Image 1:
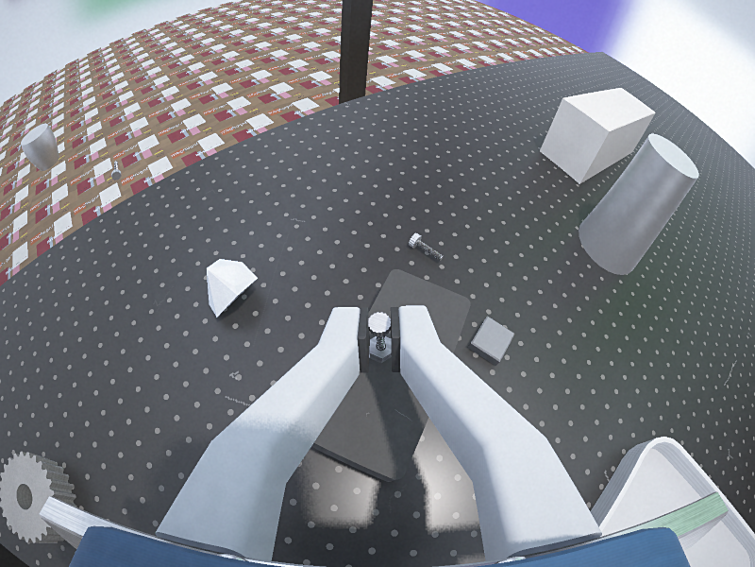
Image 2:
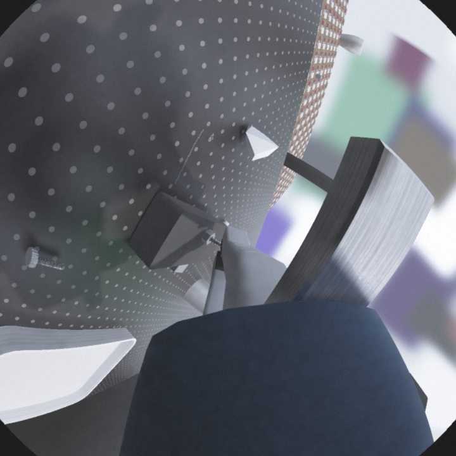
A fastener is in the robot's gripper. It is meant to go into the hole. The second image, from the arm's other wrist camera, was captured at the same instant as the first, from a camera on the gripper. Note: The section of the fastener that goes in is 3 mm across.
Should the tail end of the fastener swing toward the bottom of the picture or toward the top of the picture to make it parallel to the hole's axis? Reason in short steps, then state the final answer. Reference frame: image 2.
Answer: Tip at [211, 239]
10 mm back along its center line: [223, 247]
If it were straight, that would be at [223, 248]
The difference has a component of 1.6 px toward the top of the picture
At about 1.58 px/mm, that's 1.6 / 1.58 = 1.0 mm
Its tail end leans asin(1.0 / 10) = 6° that way, so its tip points toward the bottom of the picture
So: Down
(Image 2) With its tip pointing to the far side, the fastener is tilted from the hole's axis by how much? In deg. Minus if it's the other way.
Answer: 3
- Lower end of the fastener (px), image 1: [381, 346]
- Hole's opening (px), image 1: [380, 346]
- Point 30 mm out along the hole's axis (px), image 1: [390, 303]
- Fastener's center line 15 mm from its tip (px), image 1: [379, 326]
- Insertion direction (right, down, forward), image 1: [-0.08, 0.55, 0.83]
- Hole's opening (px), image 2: [210, 238]
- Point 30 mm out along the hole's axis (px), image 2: [247, 267]
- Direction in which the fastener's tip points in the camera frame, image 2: [-0.82, -0.47, 0.33]
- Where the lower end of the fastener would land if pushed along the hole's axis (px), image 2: [210, 238]
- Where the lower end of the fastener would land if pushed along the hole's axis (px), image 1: [380, 346]
